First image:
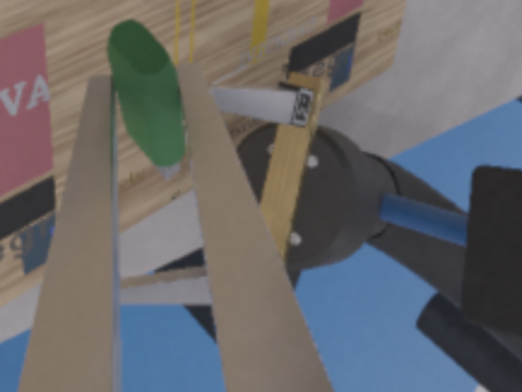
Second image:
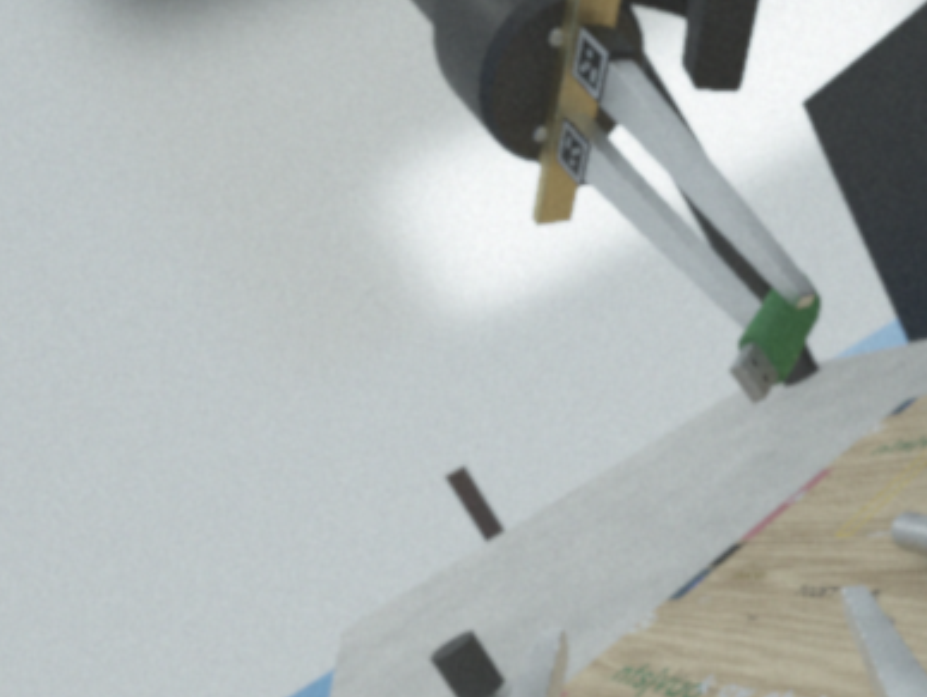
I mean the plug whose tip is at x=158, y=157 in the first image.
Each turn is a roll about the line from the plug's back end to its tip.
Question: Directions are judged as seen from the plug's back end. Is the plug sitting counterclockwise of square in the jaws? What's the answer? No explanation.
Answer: yes

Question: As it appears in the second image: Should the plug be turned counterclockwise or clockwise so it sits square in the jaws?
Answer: counterclockwise

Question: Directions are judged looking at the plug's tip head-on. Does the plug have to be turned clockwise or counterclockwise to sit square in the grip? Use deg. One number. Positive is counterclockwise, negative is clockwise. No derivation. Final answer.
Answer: 31.6
